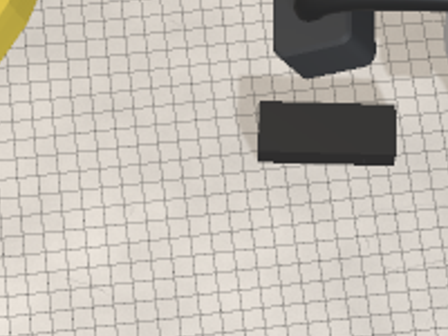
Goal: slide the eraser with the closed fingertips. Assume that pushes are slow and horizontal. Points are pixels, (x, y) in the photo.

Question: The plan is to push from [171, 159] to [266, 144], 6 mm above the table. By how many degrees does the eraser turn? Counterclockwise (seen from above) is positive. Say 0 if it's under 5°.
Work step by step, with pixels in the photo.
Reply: In the photo, it goes mostly right.
The center of mass is at [326, 133].
The push's line passes through the center of mass.
Pushing right, through the center of mass, slides it with almost no turn.
Answer: 0
